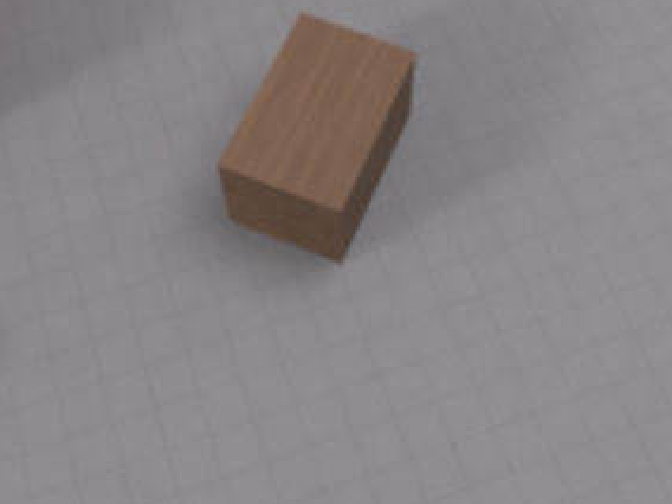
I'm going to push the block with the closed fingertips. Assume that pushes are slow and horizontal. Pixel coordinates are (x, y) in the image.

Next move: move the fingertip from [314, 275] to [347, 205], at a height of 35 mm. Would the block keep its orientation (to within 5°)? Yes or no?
No
